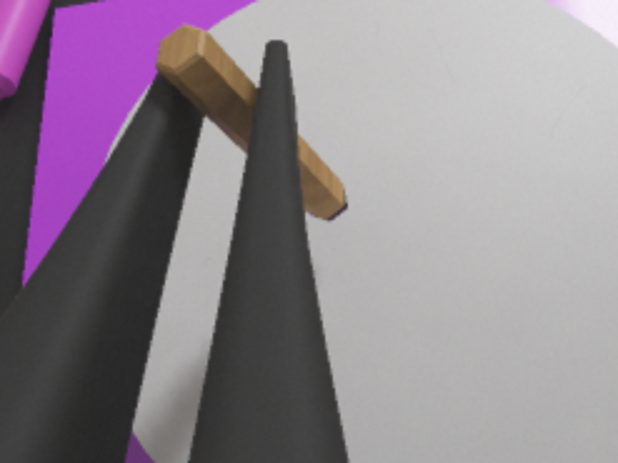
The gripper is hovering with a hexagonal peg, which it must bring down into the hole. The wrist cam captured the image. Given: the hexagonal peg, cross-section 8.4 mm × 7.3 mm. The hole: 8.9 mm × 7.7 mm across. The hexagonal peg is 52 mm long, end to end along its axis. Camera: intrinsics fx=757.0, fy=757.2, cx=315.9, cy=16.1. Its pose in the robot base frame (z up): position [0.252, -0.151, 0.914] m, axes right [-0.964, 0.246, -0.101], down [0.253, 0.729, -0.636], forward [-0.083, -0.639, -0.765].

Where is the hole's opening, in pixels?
(326, 201)

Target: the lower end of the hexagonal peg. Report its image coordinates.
(326, 199)

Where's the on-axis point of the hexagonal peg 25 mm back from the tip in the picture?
(266, 137)

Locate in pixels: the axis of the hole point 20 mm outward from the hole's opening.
(316, 149)

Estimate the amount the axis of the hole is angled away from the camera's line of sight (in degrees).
26

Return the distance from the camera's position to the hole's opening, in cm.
15.3 cm

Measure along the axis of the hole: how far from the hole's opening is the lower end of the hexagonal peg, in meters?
0.010 m

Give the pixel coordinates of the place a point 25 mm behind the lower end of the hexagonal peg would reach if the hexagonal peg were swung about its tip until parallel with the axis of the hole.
(312, 127)

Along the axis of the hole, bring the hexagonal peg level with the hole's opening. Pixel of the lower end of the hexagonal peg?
(331, 223)

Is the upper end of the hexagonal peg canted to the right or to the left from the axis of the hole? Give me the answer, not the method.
Left

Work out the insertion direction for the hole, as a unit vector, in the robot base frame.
[0.00, 0.00, -1.00]

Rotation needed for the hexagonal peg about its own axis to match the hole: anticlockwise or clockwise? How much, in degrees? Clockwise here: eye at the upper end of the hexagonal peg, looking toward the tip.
9° anticlockwise

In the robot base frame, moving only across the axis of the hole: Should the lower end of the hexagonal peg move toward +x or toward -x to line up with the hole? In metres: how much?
0.000 m

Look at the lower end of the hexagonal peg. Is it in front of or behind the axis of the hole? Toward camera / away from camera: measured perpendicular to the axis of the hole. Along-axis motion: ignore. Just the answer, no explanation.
In front

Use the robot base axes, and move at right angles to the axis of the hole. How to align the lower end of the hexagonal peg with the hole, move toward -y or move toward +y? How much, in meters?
0.005 m -y

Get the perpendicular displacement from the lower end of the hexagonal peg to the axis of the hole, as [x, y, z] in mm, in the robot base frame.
[-0.3, -4.7, 0.0]

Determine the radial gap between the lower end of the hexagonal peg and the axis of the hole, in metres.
0.005
